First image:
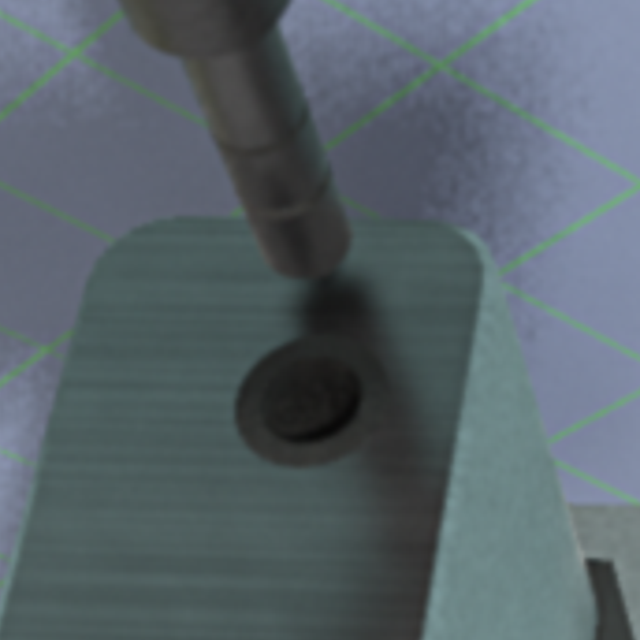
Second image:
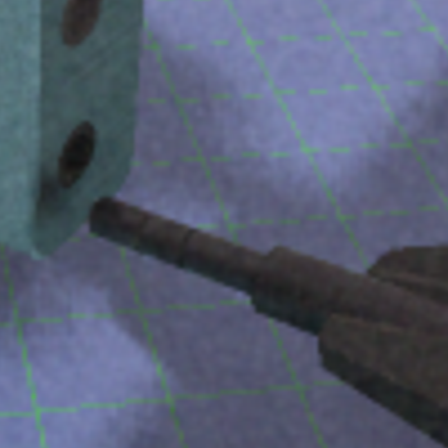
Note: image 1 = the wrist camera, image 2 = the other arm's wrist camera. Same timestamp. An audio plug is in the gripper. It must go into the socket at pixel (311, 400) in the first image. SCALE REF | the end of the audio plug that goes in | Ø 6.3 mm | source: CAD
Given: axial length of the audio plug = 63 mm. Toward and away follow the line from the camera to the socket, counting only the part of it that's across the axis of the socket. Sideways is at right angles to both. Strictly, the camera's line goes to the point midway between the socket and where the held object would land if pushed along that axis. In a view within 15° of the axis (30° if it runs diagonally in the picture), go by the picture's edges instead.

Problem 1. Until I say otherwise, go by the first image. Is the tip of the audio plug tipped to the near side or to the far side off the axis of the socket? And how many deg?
6° to the far side
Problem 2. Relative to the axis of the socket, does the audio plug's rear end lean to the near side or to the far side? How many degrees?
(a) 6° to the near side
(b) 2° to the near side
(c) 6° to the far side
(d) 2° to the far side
a
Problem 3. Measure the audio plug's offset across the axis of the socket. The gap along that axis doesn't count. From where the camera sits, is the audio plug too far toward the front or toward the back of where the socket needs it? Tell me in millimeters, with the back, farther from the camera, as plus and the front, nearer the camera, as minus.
+9.9 mm
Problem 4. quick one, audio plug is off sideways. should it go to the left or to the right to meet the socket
to the left
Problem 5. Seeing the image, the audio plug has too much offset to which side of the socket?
The right
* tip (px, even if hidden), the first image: (309, 246)
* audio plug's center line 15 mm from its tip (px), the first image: (263, 127)
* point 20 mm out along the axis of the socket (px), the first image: (236, 226)
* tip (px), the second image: (95, 213)
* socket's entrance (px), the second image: (76, 154)
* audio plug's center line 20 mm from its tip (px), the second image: (209, 256)
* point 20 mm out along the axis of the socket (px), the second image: (194, 201)
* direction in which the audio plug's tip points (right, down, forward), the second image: [-0.79, -0.28, 0.54]
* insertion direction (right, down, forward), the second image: [-0.82, -0.33, 0.46]
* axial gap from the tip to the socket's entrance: 3.0 mm
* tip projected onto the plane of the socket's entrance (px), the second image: (79, 206)
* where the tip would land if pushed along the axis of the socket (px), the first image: (319, 271)
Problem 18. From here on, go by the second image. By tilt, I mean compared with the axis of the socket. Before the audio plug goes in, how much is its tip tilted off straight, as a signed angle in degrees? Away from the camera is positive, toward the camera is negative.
+5°
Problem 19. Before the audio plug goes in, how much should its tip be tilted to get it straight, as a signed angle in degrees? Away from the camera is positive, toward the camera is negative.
-5°
